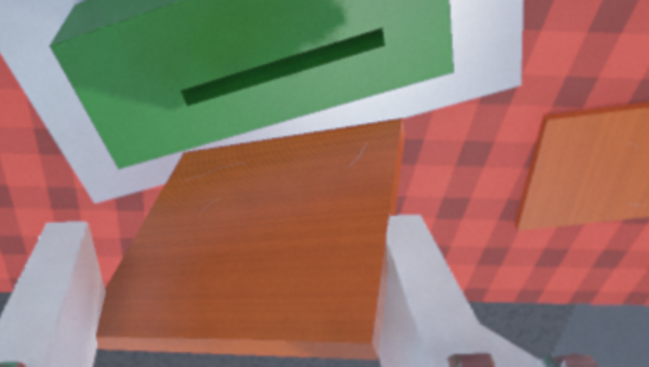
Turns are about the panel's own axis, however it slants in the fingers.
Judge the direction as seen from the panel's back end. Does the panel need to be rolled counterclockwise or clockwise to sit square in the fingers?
Clockwise

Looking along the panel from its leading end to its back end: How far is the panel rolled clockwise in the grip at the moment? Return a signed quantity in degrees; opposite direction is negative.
21
